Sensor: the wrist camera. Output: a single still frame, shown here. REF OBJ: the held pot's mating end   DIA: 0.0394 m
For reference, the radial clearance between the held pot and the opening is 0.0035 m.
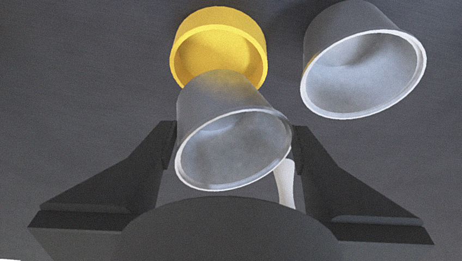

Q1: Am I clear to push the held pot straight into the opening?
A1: Not yet. Swing the held pot's tail end 18° left and 7° away from the camera, pivoting on its leading end. Shift the held pot 7 mm toward the camera. Then slide it straight in.
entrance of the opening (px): [218, 70]
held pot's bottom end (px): [216, 102]
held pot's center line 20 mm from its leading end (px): [227, 130]
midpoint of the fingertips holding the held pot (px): [233, 128]
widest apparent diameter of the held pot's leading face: 79 px
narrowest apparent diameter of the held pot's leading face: 59 px
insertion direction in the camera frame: [0.04, -0.79, 0.62]

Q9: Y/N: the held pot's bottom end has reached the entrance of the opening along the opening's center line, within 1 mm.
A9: no
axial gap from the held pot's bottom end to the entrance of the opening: 17 mm
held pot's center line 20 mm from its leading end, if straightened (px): [212, 134]
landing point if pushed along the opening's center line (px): [218, 79]
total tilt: 19°
